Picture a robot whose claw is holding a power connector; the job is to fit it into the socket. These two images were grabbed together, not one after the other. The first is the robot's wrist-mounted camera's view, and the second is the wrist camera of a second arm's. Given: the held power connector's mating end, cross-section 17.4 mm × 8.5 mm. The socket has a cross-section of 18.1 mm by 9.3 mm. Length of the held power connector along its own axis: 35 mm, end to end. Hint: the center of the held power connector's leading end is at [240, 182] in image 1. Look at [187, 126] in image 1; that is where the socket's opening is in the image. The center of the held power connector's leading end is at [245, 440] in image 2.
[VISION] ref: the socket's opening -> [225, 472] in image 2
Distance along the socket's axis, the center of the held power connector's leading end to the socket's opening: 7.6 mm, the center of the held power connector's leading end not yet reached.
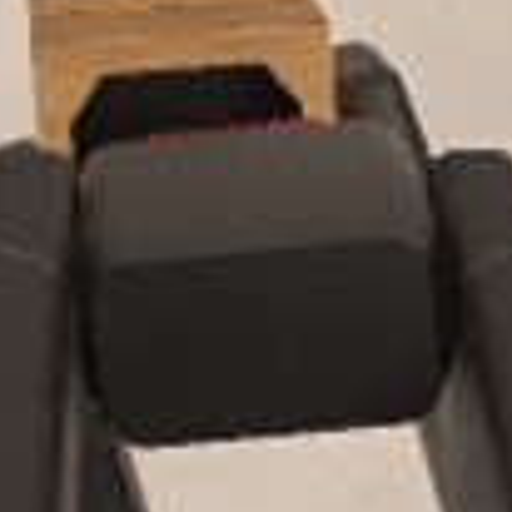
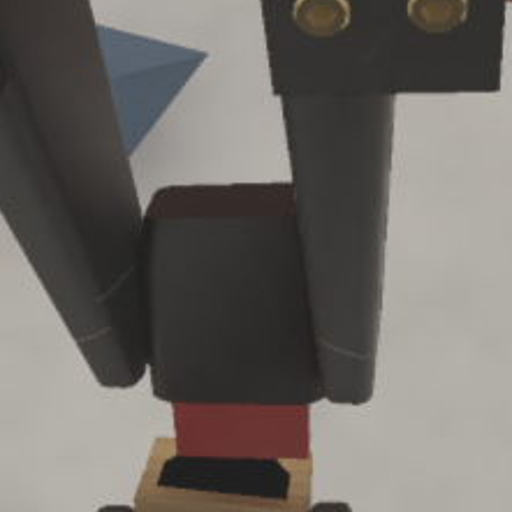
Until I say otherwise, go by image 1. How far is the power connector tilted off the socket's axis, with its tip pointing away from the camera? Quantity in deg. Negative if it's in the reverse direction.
1.8
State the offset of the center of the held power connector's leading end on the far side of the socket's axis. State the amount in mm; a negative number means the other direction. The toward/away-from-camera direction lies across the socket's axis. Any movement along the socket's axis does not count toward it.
3
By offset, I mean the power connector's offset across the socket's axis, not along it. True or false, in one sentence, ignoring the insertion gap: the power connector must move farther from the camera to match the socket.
False, it must not move farther from the camera.
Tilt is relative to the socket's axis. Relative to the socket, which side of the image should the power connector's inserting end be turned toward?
Left
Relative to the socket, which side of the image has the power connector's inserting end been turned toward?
Right
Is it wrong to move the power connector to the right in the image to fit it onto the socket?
Yes
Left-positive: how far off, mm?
-3 mm
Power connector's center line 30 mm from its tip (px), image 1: [261, 317]
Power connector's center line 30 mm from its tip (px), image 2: [231, 235]
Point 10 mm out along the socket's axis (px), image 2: [224, 413]
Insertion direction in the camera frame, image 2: [0.04, 0.89, 0.46]
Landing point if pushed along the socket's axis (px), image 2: [245, 485]
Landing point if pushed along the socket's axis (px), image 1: [230, 153]
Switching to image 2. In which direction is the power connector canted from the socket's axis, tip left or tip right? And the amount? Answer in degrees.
Right, 3.2°
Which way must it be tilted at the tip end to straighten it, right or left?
left
